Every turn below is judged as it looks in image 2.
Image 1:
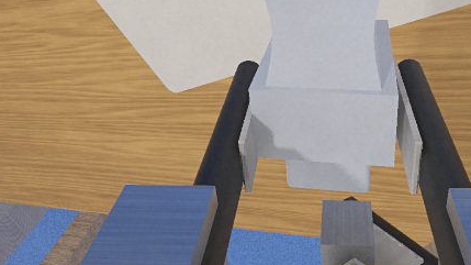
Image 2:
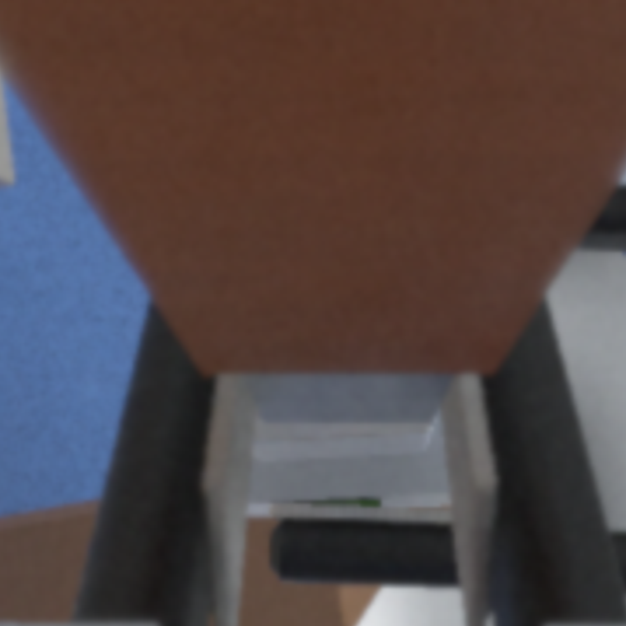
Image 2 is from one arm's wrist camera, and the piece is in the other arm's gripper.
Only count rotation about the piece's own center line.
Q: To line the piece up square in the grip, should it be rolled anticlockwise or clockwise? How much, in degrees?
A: Clockwise, 5°
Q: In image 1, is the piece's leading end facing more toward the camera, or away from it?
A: Away
